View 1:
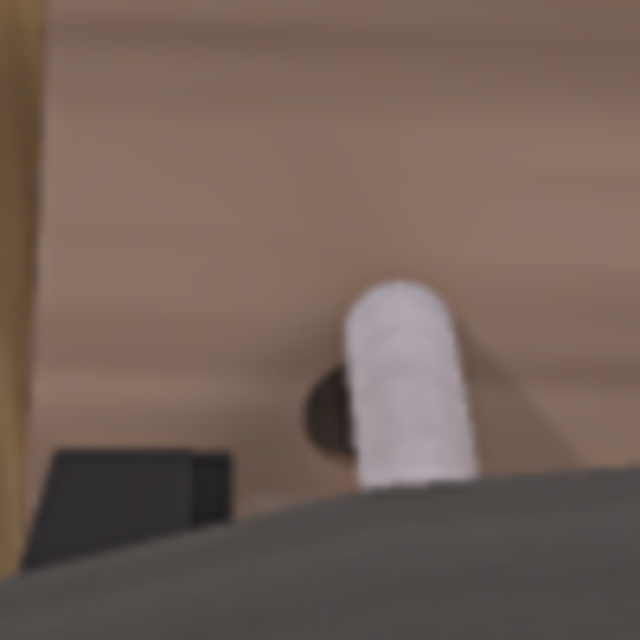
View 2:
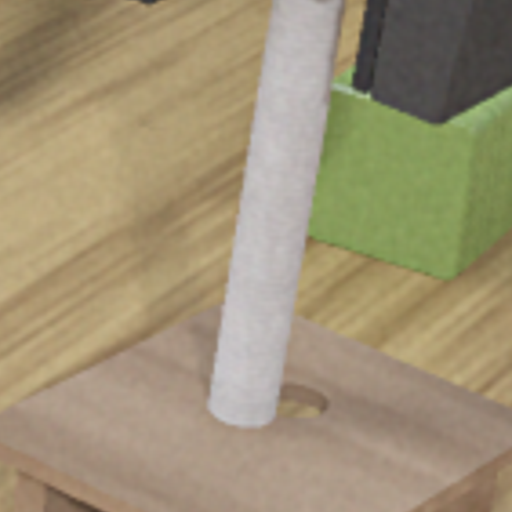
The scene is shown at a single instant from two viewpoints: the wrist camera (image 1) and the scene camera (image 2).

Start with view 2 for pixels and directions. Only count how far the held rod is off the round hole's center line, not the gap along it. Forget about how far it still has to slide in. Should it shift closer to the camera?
No
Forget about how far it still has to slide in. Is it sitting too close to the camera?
Yes
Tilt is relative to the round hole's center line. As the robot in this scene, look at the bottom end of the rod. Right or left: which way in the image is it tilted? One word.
left
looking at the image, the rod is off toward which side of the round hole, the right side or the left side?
the left side
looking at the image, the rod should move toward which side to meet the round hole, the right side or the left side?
the right side
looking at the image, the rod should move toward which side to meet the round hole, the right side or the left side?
the right side
